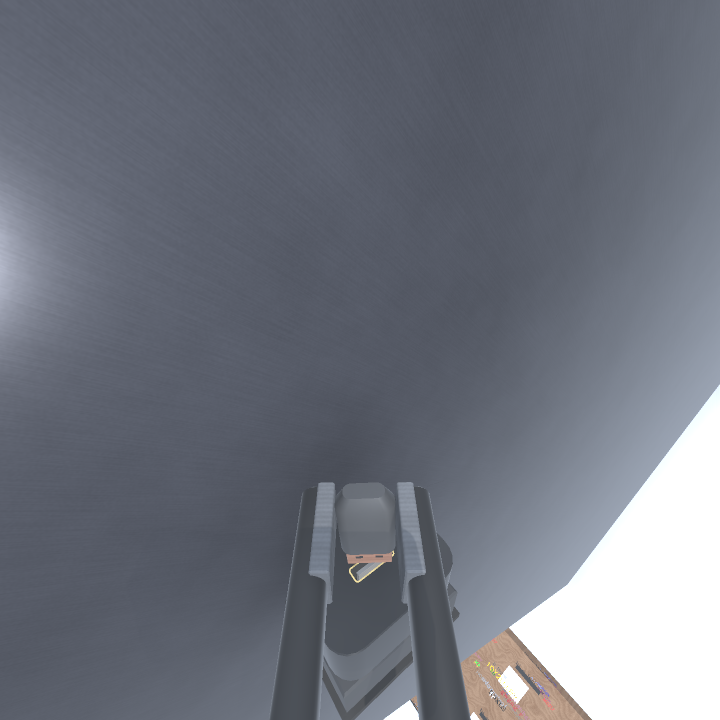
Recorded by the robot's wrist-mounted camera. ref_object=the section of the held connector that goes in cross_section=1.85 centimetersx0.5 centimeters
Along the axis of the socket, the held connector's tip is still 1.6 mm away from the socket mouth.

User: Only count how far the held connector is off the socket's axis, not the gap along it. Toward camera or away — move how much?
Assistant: 1.3 mm toward the camera.

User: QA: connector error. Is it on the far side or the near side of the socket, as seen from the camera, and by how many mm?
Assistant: Far side, 1.3 mm

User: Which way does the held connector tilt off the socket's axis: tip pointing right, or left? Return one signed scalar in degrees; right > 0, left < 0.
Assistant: 2

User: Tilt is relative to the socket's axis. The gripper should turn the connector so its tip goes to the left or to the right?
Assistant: So the tip goes to the left.

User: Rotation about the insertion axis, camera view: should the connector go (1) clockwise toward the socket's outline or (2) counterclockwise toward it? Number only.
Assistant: 2

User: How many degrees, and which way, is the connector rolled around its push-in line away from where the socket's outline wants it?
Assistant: 35° clockwise.

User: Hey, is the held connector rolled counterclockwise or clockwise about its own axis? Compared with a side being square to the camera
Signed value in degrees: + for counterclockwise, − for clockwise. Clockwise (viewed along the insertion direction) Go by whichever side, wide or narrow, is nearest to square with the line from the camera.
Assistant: -4

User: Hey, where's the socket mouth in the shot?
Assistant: [371, 561]

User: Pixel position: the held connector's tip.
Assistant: [369, 556]

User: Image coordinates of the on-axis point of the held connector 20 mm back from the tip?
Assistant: [367, 531]

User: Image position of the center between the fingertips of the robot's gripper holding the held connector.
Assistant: [365, 499]

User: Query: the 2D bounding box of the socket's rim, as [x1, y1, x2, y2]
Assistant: [349, 543, 393, 582]

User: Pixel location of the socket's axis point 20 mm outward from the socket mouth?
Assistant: [371, 535]

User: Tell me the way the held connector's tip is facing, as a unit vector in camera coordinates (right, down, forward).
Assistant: [0.06, 0.81, 0.58]

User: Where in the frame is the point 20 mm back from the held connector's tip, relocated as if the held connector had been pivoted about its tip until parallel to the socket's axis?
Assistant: [368, 530]

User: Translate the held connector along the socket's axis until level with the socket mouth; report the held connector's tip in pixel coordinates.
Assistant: [369, 558]

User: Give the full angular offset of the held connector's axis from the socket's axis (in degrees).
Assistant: 2
